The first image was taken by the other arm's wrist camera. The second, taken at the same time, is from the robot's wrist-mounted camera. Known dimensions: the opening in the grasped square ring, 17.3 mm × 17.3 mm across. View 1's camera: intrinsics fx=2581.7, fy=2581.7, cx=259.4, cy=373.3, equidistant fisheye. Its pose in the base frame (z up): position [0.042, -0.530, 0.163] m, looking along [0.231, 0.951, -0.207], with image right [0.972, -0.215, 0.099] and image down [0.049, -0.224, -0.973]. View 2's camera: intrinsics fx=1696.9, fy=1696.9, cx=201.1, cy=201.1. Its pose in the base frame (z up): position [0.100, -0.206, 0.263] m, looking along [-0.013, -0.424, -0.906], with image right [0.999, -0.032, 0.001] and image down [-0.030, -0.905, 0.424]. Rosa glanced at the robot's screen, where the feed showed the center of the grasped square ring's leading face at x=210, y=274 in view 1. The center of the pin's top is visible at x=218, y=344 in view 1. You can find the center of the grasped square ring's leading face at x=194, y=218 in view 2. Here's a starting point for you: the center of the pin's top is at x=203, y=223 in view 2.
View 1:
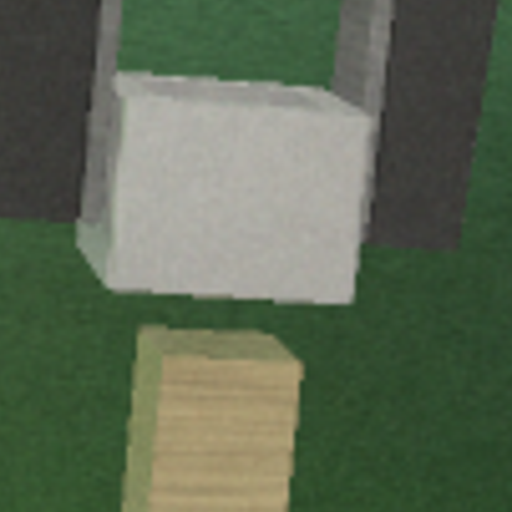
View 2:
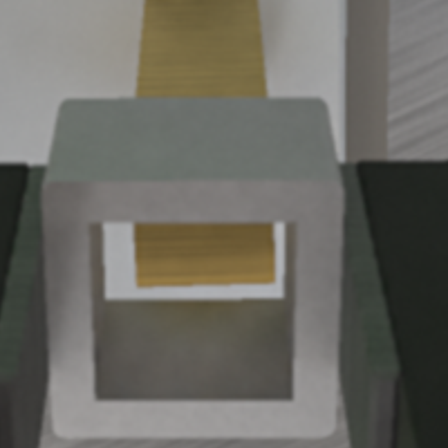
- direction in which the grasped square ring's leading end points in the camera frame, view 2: [0.00, -0.42, 0.91]
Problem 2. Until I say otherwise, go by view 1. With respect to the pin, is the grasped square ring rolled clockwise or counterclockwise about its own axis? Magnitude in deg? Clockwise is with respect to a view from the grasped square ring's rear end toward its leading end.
clockwise, 2°
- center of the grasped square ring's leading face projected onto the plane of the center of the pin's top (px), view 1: x=203, y=336
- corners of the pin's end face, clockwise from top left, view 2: x=129, y=160, x=273, y=155, x=275, y=283, x=136, y=287
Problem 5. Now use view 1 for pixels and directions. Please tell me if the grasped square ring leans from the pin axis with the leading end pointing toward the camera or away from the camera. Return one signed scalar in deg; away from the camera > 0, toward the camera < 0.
0
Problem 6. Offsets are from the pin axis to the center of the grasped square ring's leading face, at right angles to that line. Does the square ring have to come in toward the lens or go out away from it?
in
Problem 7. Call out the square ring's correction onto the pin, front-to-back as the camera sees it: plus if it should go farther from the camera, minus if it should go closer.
-3.4 mm
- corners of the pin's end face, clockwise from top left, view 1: x=138, y=326, x=271, y=333, x=302, y=363, x=163, y=356
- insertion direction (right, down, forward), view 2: [0.00, -0.42, 0.91]
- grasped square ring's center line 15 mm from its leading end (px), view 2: x=193, y=293
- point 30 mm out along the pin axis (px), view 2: x=204, y=379
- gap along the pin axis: 0.65 cm
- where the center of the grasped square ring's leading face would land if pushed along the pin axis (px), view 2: x=194, y=189
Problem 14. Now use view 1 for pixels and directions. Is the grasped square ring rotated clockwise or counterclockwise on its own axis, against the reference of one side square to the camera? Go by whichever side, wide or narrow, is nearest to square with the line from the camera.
counterclockwise
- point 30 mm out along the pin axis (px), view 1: x=247, y=50
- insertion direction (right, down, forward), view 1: [-0.10, 0.97, 0.21]
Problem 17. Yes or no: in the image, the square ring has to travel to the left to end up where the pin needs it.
No
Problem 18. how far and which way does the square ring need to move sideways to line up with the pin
1.6 mm right
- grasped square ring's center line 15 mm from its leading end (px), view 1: x=224, y=129
